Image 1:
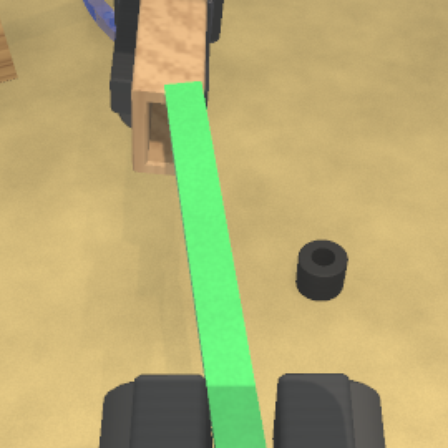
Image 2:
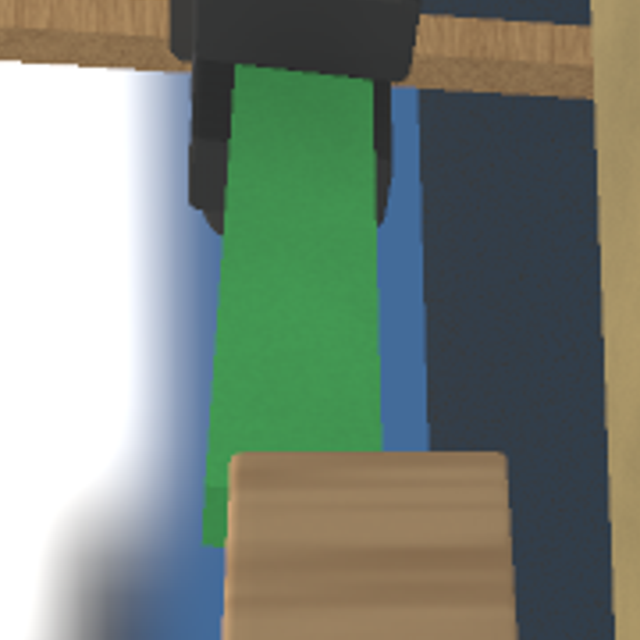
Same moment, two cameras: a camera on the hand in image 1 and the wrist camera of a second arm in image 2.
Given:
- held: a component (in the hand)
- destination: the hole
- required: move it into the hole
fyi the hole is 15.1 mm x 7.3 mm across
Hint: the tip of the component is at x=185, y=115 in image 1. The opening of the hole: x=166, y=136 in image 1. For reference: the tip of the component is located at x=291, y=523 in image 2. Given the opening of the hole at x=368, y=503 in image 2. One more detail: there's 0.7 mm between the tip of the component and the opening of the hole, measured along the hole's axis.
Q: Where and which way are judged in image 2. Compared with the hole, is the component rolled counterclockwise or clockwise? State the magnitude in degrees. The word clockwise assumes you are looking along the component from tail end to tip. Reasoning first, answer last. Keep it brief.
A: Across its tip, its midline runs from x=203, y=516 to x=377, y=531
Matched to the hole, that would run from x=203, y=524 to x=378, y=522
So it's rolled about 8° counterclockwise
Answer: Counterclockwise, 8°

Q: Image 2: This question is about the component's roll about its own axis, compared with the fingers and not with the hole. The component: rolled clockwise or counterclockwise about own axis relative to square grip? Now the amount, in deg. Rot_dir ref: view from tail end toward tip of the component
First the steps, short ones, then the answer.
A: Across its tip, its midline runs from x=203, y=516 to x=377, y=531
Square in the fingers, that would run from x=203, y=516 to x=377, y=531
So it's rolled about 0°
Answer: 0°

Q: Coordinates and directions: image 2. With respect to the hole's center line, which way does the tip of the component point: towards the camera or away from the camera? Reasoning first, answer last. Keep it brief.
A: Tip at x=291, y=523
50 mm back along its center line: x=299, y=181
If it were straight, that would be at x=299, y=120
The difference has a component of 58.1 px away from the camera
At about 8.15 px/mm, that's 58.1 / 8.15 = 7.1 mm
Its tail end leans asin(7.1 / 50) = 8° that way, so its tip points towards the camera
Answer: Towards

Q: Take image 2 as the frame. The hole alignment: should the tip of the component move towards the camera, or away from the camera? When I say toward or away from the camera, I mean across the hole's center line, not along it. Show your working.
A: Image 2: tip at x=291, y=523, hole at x=368, y=503
Image 1: tip at x=185, y=115, hole at x=166, y=136
Let g be the gap along the axis, d the offset away from image 2's camera, and s the offset to the right in image 2
s ≈ -6.5 mm
In image 2 it looks -1.6 mm out along the axis: 0.79 g - 0.61 d - 0.02 s = -1.6
In image 1 it looks 3.5 mm across the axis (right is positive): 1.0 d + 0.05 s = 3.5
Solving: g = 0.8 mm, d = 3.8 mm
Answer: Towards

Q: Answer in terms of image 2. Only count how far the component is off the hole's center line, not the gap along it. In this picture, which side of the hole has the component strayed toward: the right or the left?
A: It has strayed toward the left.

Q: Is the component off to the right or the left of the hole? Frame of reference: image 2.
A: It's off to the left.

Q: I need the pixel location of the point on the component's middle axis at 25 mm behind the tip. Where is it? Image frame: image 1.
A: x=201, y=212

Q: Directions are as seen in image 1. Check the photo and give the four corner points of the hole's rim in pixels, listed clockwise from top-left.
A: x=148, y=104, x=186, y=108, x=182, y=166, x=147, y=162

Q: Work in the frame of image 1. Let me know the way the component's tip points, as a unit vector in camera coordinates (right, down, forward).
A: [-0.15, -0.89, 0.44]

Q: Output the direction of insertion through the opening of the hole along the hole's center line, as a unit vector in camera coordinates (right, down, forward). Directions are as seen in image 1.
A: [-0.01, -0.89, 0.45]

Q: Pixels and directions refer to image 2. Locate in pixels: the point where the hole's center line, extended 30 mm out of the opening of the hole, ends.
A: x=366, y=241

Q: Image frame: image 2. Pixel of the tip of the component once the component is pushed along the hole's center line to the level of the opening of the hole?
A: x=290, y=530

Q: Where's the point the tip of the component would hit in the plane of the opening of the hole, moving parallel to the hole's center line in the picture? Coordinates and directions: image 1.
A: x=185, y=112
